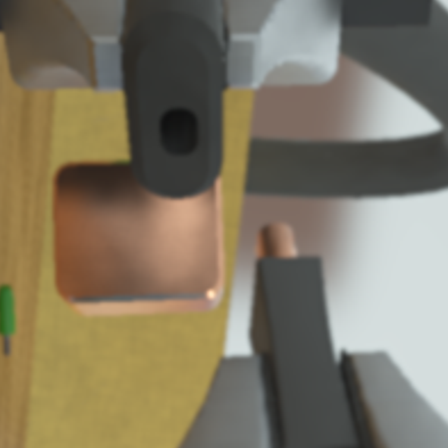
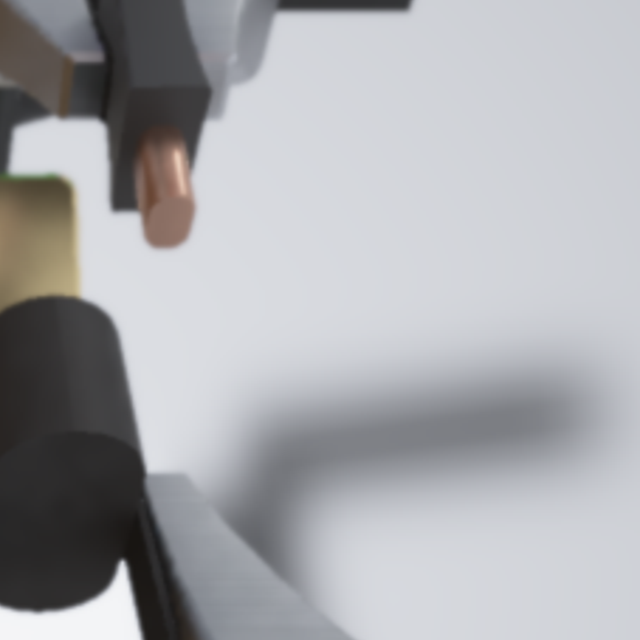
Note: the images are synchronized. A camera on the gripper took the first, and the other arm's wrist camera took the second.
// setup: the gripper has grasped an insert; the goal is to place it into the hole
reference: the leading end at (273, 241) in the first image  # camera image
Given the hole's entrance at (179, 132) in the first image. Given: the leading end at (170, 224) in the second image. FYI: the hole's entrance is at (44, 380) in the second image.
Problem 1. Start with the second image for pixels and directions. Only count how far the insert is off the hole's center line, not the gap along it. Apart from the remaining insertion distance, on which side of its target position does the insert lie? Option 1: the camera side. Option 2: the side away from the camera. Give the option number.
1

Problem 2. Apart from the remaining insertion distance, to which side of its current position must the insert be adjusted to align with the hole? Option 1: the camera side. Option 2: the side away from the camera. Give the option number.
2

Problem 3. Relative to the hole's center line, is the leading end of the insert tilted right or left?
left

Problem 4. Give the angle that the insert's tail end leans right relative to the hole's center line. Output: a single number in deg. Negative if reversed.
3.2
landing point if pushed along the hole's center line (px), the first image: (267, 188)
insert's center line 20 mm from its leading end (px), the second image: (149, 107)
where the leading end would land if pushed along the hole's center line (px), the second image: (191, 305)
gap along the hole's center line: 12.5 mm

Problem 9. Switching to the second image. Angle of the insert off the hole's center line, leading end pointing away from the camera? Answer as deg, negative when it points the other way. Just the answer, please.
2.3

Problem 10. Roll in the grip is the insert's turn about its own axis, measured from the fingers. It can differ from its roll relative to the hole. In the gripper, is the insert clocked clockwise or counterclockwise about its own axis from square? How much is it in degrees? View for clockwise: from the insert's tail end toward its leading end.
2.6° clockwise
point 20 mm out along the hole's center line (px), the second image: (27, 256)

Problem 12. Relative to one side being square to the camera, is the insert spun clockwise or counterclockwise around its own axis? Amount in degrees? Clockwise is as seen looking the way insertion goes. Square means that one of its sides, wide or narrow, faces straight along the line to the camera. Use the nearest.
17.8° counterclockwise
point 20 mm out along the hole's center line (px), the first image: (178, 220)

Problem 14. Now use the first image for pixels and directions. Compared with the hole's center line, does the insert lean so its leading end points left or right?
left

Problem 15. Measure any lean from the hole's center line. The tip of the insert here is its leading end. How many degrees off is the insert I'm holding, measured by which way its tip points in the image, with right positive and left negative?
-2.2°
